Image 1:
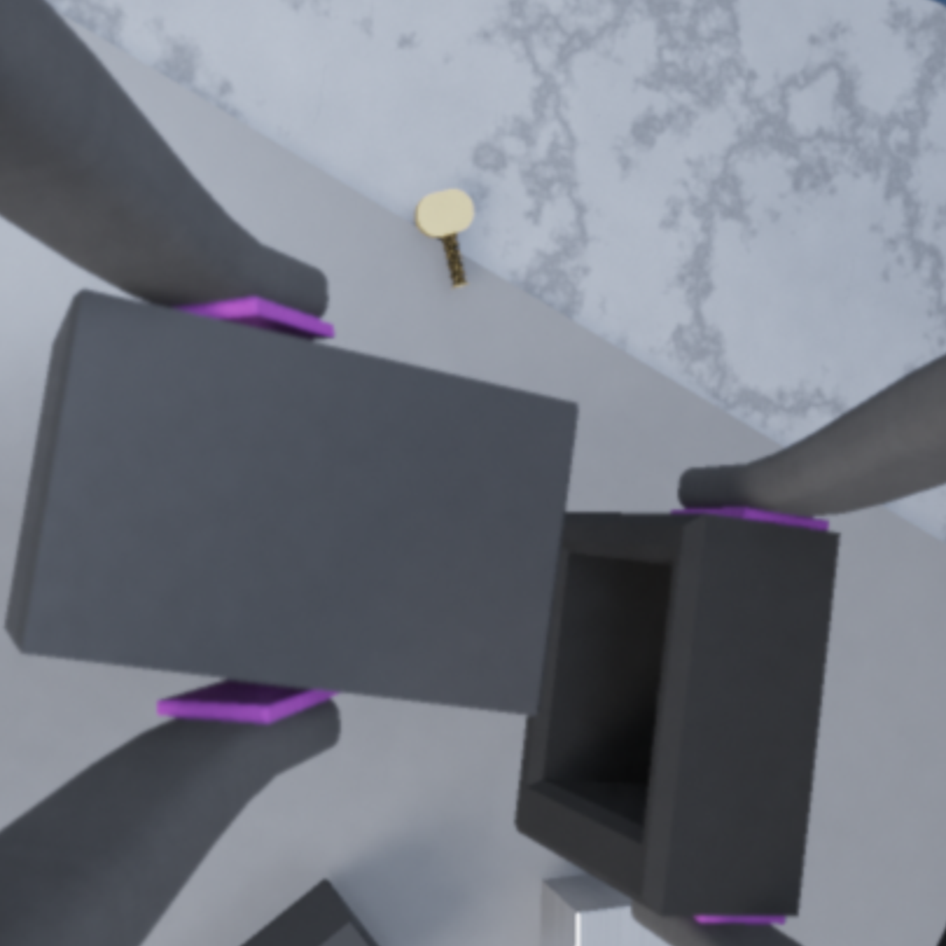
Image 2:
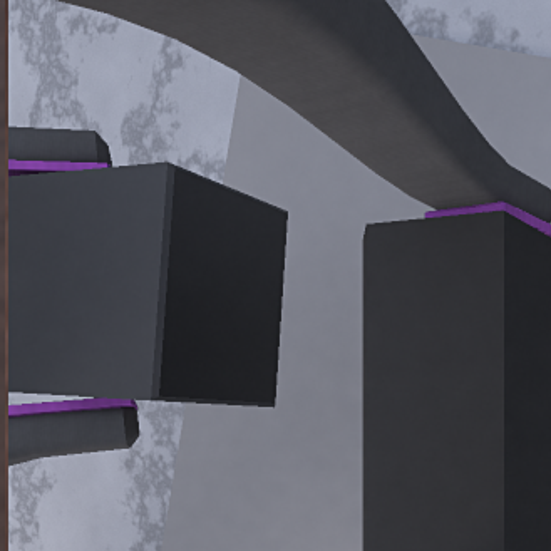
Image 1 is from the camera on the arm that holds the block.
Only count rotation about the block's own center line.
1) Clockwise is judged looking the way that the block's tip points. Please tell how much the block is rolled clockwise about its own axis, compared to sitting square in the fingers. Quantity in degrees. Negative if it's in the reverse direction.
-2

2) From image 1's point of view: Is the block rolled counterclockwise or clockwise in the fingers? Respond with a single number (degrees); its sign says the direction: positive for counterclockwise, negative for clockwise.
2

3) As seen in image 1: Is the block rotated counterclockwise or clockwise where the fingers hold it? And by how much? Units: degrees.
2° counterclockwise
